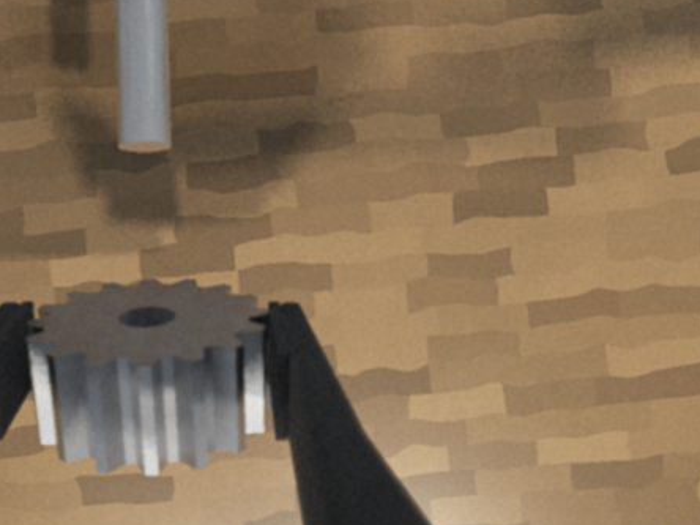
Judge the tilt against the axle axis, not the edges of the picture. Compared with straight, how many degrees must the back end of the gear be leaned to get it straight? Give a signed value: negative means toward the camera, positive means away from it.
-21°
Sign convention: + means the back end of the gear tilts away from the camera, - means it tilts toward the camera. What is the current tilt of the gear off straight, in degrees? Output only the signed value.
+21
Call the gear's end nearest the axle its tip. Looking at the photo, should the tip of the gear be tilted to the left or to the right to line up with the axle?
To the right.
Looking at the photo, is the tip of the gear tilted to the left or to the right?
To the left.
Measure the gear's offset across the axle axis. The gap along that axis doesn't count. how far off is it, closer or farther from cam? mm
closer, 9 mm
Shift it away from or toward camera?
Away
